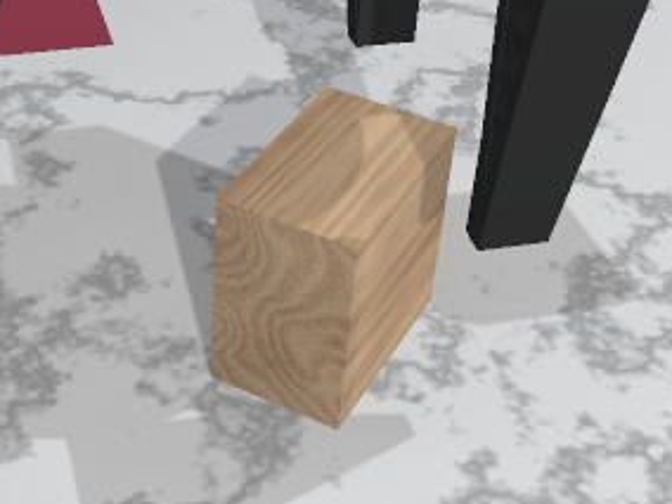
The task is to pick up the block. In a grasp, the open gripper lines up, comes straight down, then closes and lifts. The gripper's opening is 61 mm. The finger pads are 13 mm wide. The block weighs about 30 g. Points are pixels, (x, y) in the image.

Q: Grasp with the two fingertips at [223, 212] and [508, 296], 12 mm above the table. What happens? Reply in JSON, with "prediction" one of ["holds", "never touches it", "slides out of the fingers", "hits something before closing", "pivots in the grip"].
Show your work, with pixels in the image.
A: Way in: clear.
The fingers overlap it by 31 mm from their tips.
Width at the pads: 28 mm
Once gripped, the pads press on it about 5° from head-on.
Weight: about 30 g
Center of mass: [332, 252], 15 mm horizontally from the middle of where it's gripped
The pads can hold that.
Answer: {"prediction": "holds"}
